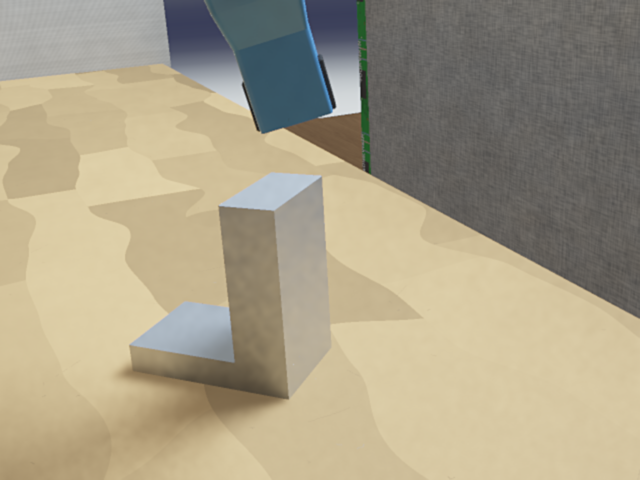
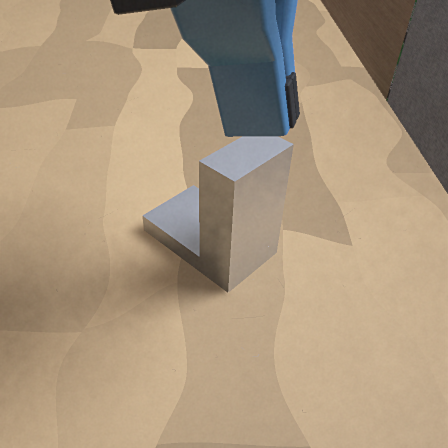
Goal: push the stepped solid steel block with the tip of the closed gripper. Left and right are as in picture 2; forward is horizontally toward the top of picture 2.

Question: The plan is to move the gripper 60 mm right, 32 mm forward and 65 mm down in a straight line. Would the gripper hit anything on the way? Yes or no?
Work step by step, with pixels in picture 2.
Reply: Path of the gripper's tip: [262, 122] to [362, 205]
Height above the table: 107 mm to 42 mm
Nothing is in the way.
Answer: No
